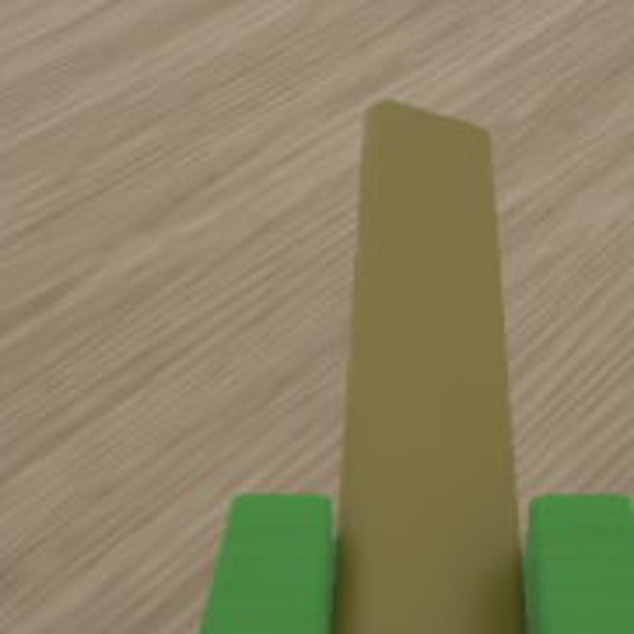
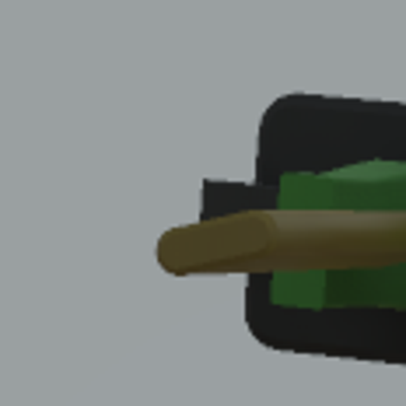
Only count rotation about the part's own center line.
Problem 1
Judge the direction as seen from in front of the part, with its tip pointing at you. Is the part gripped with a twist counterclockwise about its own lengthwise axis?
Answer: Yes
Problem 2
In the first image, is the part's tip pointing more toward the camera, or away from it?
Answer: Away
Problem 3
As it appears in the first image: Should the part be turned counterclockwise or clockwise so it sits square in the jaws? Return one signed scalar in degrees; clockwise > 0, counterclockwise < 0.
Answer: -17
